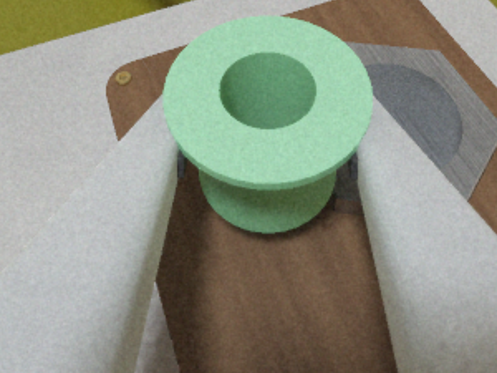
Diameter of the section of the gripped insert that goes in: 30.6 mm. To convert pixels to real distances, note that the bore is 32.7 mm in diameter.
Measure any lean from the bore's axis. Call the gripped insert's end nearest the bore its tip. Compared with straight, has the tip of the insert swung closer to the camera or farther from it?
closer
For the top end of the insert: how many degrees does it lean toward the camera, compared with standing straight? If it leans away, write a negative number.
-2°
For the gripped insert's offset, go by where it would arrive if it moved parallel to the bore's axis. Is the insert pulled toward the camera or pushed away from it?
pulled
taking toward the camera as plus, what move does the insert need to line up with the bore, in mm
-20.5 mm
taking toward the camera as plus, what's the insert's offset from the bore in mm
+20.5 mm
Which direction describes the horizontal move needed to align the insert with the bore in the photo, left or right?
Right
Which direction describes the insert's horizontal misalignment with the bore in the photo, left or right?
Left
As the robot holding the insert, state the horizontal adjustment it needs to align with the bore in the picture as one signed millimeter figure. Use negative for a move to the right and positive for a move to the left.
-27.5 mm
